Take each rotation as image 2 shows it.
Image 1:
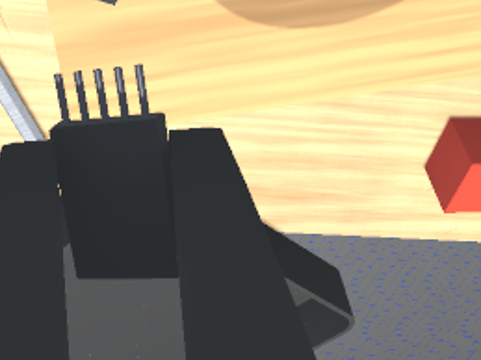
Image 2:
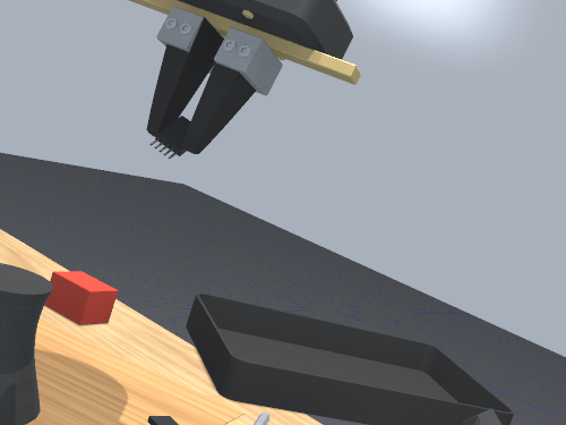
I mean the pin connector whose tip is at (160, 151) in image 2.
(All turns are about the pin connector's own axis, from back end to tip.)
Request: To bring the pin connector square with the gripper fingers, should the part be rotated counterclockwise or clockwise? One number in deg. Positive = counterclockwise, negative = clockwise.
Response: 20
